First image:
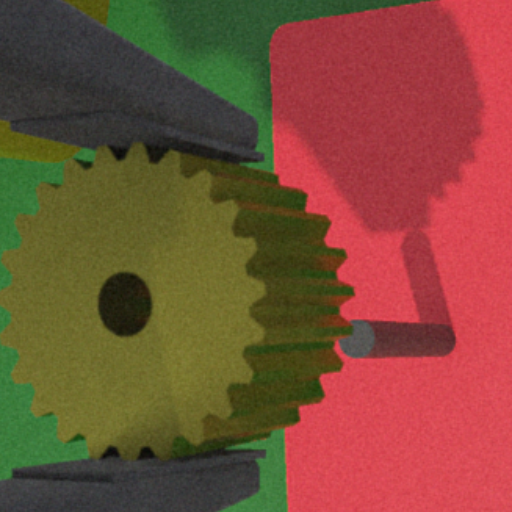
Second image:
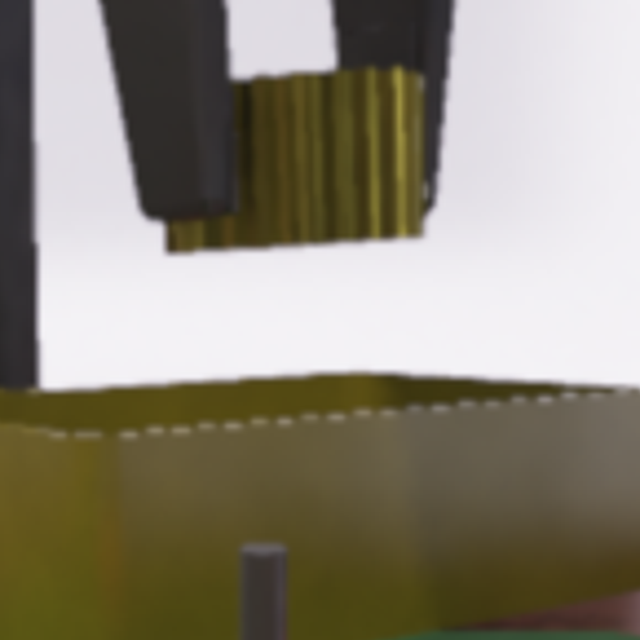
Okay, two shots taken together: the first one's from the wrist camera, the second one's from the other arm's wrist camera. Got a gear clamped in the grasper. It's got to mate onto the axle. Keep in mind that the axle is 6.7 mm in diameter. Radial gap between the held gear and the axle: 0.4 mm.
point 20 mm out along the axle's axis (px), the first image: (298, 337)
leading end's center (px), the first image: (230, 304)
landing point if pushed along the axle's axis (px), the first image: (367, 314)
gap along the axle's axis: 42.4 mm

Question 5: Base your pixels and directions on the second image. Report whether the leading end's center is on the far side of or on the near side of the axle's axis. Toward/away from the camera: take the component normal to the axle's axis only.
far side

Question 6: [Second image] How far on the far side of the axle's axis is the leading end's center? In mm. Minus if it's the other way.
1.5
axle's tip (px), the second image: (263, 548)
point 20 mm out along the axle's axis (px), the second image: (262, 410)
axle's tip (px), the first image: (356, 338)
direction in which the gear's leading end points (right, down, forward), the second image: [0.06, 0.98, 0.20]
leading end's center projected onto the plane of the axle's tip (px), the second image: (293, 546)
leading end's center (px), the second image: (293, 247)
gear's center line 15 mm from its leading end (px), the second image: (289, 135)

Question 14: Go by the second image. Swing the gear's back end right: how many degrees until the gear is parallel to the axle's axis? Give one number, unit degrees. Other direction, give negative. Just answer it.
2

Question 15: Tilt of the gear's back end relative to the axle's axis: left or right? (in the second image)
left
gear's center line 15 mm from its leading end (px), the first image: (158, 304)

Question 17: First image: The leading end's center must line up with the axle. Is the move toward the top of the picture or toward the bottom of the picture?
down

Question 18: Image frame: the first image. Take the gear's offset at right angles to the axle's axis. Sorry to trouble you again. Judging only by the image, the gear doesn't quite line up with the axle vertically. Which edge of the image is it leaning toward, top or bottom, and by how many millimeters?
Top, 4.2 mm

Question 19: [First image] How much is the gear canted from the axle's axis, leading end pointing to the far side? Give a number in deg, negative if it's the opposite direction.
-1
